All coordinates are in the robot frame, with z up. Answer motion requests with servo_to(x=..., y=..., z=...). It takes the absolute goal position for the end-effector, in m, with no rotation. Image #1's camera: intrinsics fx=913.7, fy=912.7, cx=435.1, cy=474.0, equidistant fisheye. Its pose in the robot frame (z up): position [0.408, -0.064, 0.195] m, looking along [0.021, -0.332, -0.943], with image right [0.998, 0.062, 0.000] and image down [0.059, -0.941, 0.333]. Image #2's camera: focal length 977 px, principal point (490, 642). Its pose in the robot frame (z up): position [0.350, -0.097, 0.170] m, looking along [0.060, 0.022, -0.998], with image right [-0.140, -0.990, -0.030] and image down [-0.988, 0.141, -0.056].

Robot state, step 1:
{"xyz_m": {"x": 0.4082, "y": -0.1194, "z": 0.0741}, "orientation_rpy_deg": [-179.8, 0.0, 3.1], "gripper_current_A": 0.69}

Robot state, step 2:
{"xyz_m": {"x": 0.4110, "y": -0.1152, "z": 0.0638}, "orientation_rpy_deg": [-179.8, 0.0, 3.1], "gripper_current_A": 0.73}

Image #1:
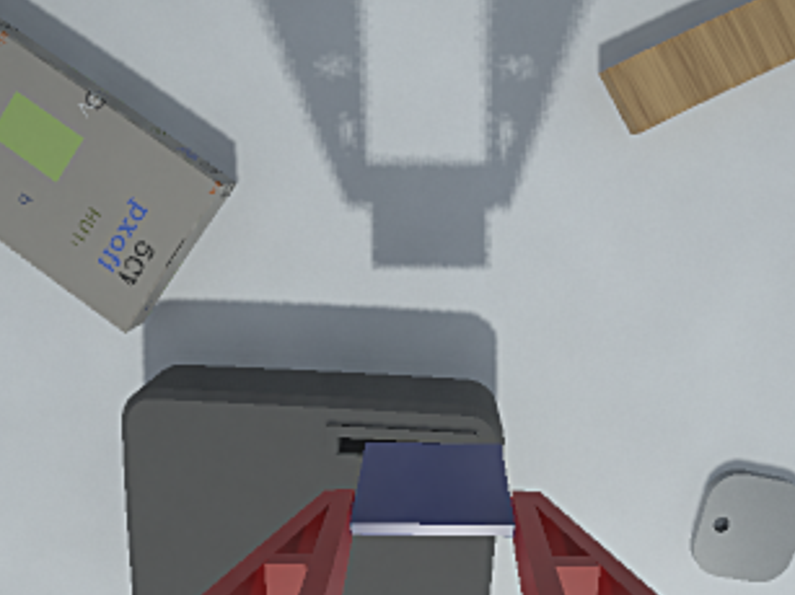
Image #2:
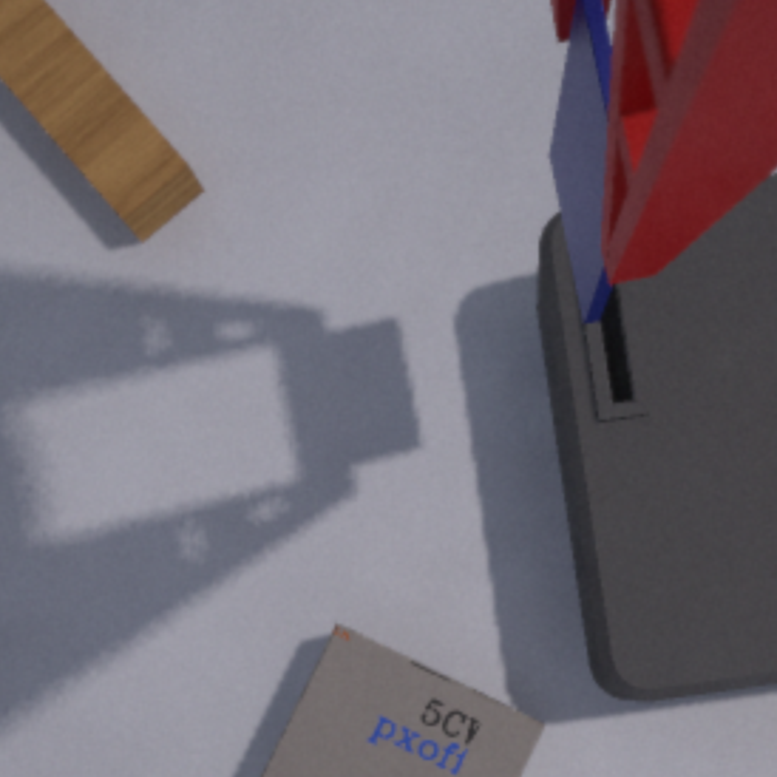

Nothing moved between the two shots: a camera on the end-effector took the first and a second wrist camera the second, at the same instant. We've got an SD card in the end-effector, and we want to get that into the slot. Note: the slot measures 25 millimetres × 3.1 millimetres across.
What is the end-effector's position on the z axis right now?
0.0638
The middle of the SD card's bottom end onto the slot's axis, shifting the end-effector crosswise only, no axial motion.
servo_to(x=0.4050, y=-0.1209, z=0.0638)
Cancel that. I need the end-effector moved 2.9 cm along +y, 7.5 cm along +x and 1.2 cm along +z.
servo_to(x=0.4860, y=-0.0862, z=0.0758)
